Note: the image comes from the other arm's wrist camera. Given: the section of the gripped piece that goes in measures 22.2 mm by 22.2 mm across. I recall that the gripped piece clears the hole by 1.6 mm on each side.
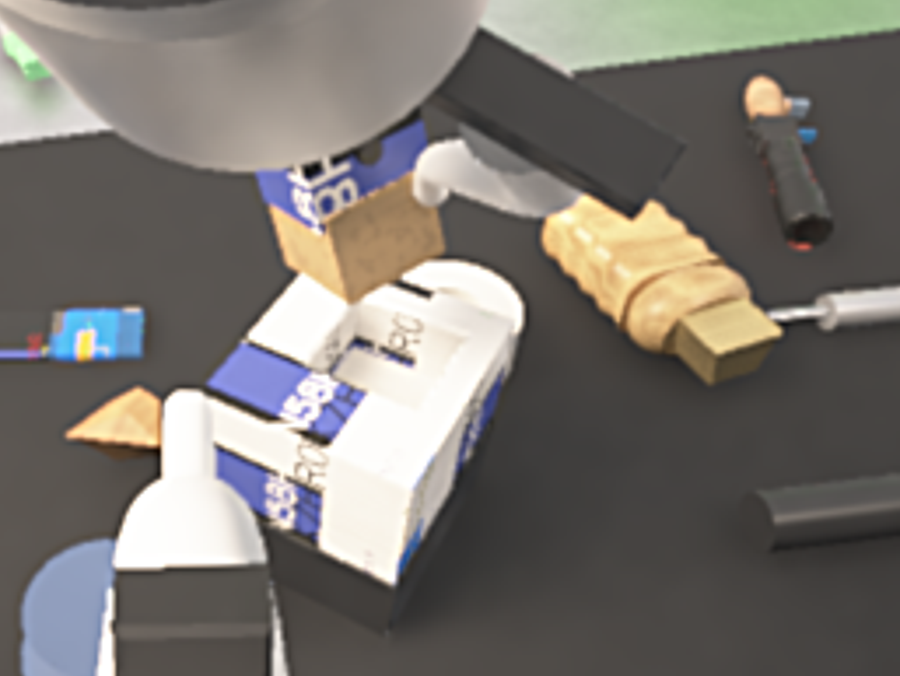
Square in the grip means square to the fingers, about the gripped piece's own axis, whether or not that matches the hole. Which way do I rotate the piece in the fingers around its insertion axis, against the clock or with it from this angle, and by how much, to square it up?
Against the clock, 28°
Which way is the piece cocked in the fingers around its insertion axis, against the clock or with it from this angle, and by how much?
With the clock, 28°
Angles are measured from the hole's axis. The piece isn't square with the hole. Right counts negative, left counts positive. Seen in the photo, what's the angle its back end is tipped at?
17°
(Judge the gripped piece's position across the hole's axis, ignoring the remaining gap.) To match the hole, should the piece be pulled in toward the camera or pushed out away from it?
Pushed out
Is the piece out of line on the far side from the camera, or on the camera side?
On the camera side, 2.0 mm.
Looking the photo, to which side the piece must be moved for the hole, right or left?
Right
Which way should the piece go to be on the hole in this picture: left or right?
right
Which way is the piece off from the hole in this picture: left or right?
left
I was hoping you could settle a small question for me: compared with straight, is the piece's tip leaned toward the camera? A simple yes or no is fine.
Yes
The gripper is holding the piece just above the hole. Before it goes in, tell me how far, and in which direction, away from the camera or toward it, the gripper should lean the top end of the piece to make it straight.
5 degrees, toward the camera
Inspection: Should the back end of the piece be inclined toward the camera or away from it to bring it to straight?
The back end should be inclined 5° toward the camera.
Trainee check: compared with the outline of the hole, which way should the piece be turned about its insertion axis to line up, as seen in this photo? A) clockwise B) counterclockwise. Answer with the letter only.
B
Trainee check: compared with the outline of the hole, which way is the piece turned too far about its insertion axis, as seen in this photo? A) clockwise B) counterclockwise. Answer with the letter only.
A
